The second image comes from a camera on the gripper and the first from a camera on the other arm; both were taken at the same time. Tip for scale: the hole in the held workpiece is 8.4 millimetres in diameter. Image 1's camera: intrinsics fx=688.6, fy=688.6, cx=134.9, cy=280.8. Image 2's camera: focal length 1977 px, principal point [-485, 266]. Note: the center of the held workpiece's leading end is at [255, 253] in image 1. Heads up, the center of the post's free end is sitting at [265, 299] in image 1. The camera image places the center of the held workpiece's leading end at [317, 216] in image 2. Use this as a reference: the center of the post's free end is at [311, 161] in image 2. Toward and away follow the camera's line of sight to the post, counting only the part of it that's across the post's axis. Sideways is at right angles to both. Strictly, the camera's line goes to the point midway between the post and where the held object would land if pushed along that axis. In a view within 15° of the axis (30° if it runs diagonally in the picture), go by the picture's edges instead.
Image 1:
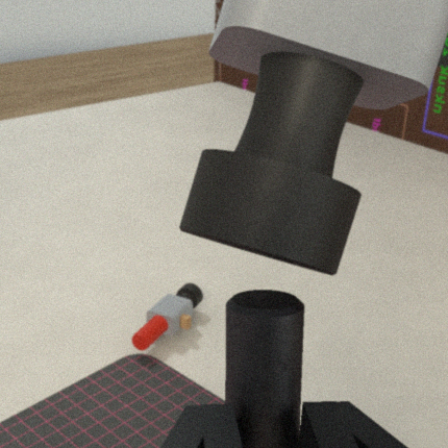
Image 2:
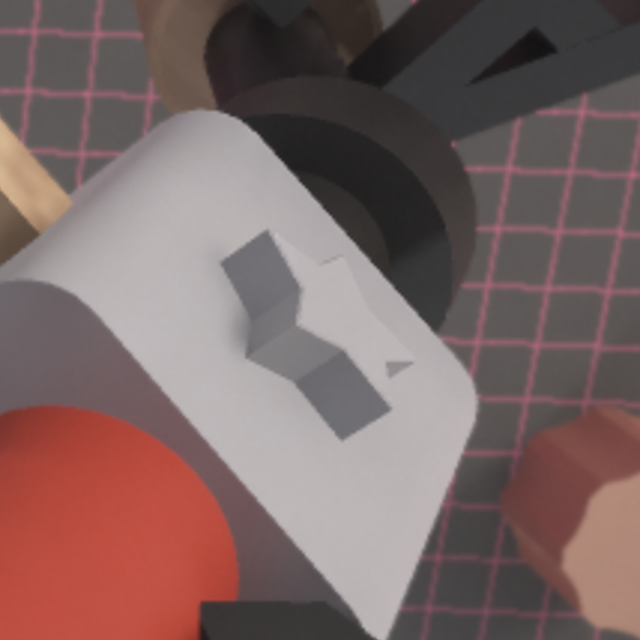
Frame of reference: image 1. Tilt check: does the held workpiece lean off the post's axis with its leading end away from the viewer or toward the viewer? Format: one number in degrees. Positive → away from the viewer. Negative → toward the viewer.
-15

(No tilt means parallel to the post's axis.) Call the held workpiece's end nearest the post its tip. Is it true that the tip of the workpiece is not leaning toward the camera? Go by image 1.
No

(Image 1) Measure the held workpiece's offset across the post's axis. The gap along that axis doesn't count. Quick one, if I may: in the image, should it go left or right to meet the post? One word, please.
right

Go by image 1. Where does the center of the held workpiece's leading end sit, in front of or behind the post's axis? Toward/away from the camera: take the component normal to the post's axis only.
Behind

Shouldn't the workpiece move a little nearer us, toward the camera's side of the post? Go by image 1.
Yes

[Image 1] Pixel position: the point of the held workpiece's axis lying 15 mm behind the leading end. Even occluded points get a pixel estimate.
[300, 106]

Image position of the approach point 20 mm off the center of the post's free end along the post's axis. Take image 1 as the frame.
[269, 91]

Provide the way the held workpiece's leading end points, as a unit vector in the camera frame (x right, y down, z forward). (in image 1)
[-0.28, 0.96, 0.08]

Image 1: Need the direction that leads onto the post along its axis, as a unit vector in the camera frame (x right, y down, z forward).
[0.03, 0.96, 0.28]

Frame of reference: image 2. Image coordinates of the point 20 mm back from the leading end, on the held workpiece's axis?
[225, 343]

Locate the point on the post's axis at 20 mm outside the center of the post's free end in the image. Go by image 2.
[377, 324]

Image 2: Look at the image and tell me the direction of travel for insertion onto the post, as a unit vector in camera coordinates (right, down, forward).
[0.20, -0.44, 0.88]

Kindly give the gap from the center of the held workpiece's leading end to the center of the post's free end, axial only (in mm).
4.5

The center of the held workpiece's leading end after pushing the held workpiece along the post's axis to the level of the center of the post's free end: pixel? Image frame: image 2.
[305, 184]

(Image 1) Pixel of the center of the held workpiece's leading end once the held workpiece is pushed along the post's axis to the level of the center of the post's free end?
[254, 295]

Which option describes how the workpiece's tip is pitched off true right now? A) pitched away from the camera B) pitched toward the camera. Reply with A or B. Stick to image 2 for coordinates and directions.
A

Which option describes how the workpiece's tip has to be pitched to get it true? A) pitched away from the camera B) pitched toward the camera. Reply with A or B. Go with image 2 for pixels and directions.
B
